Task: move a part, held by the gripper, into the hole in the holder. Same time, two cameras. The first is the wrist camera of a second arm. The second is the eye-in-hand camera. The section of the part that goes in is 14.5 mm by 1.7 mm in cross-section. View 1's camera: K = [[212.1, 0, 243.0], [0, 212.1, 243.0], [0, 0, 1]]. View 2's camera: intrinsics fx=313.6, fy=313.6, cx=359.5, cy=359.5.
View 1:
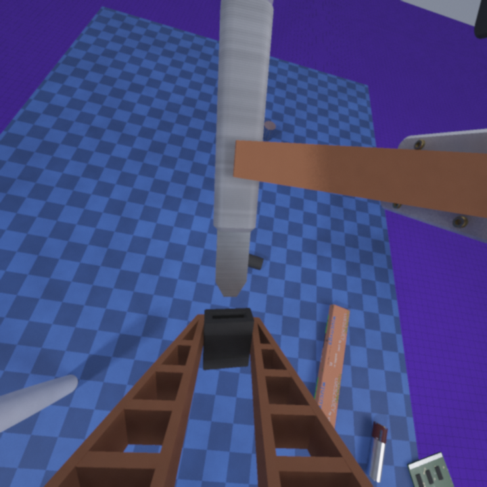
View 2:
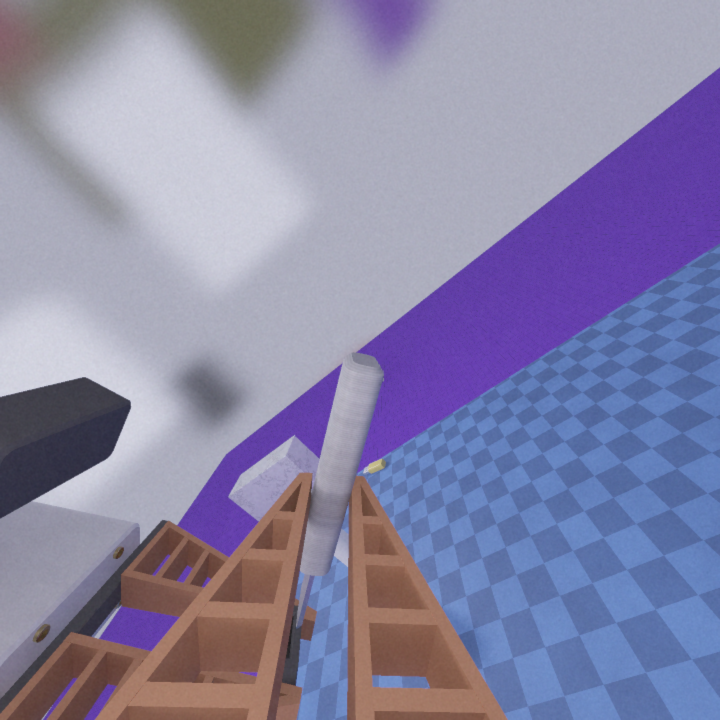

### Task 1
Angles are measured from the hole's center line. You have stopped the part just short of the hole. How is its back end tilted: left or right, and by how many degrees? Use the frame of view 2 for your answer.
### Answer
Right, 6°
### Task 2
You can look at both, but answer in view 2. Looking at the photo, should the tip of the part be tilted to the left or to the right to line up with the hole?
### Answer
To the right.
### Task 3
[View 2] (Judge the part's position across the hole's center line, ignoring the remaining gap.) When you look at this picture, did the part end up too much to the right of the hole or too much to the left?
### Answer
right
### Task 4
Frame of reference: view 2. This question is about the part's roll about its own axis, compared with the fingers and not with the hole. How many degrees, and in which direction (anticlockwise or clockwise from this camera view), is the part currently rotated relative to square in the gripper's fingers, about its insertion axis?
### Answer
3°, anticlockwise
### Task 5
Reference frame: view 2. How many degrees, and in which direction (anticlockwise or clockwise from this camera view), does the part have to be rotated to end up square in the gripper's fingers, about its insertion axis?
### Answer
3°, clockwise
